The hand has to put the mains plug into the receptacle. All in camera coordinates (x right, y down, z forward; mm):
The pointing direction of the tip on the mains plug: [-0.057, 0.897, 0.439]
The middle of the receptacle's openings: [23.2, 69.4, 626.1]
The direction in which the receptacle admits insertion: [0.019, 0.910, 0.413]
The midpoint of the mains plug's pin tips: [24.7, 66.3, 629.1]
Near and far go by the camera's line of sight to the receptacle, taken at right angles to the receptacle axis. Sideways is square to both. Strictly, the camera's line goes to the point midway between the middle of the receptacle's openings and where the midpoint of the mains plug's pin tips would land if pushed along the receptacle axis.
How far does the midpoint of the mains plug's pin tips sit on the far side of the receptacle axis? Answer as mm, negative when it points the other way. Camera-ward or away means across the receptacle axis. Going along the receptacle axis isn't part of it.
4.0
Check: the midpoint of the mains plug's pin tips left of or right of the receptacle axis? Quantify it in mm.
1.3 mm right
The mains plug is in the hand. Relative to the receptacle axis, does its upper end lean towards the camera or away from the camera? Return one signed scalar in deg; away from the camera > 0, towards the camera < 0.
-1.5
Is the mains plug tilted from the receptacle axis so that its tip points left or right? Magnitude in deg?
4.4° left
